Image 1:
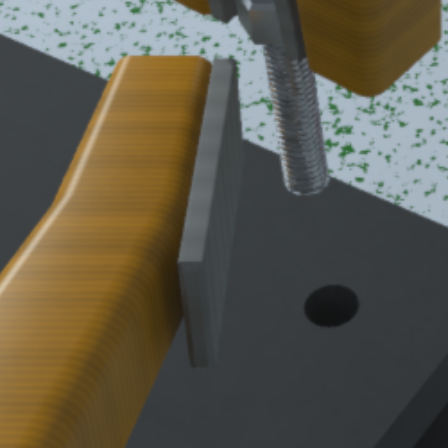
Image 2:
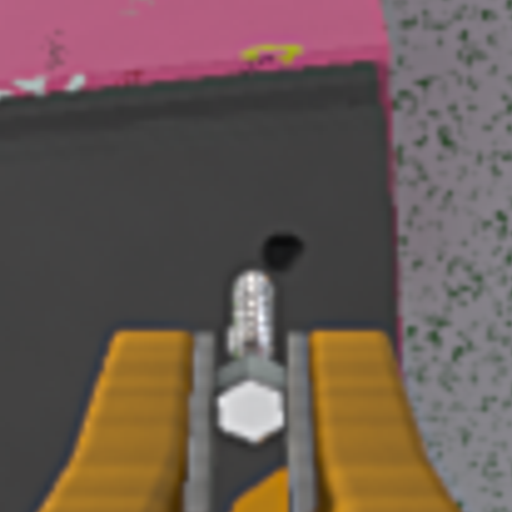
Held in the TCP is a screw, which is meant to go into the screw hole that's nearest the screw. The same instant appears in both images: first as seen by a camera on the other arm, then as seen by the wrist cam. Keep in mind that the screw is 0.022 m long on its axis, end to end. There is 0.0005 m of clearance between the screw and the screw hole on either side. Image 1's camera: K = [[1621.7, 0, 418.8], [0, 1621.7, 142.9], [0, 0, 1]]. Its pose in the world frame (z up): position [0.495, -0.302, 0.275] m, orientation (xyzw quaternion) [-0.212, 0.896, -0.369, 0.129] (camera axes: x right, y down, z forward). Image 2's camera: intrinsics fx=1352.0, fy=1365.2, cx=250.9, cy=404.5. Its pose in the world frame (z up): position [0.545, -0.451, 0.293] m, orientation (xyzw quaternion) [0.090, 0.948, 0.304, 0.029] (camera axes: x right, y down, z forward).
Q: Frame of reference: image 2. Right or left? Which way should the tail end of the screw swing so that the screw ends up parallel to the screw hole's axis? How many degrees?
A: 0 degrees
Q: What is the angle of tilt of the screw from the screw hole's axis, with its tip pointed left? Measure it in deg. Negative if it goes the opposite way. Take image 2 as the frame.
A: 0
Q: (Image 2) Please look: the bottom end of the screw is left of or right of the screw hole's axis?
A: left
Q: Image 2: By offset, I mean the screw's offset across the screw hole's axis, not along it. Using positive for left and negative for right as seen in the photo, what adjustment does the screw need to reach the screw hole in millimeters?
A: -3.3 mm
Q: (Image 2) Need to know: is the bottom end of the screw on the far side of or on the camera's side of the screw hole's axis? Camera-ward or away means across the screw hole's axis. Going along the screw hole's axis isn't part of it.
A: camera's side
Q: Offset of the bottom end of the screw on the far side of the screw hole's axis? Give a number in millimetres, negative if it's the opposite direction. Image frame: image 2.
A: -2.7
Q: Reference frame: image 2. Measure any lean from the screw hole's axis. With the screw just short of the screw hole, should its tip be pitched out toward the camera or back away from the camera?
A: Out toward the camera
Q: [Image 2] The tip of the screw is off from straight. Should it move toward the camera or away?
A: toward
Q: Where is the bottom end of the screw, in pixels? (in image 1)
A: [307, 181]
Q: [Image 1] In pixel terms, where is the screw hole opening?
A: [331, 305]
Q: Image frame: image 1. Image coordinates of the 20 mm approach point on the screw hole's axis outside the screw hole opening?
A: [304, 149]
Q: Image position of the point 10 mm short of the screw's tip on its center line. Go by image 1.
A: [294, 95]
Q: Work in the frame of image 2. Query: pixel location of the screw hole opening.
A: [283, 253]
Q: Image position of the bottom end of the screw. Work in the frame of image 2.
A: [253, 289]
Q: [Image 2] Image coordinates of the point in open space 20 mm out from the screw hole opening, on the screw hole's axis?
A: [287, 354]
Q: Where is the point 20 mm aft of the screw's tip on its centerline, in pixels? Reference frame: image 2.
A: [251, 399]
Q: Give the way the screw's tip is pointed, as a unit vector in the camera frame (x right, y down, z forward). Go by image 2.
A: [0.01, -0.56, 0.83]
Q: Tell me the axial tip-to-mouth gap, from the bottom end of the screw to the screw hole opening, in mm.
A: 12.1 mm
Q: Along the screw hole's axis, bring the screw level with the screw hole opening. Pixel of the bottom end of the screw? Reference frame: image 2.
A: [253, 232]
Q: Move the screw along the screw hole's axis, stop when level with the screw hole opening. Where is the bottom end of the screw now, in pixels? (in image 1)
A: [323, 272]
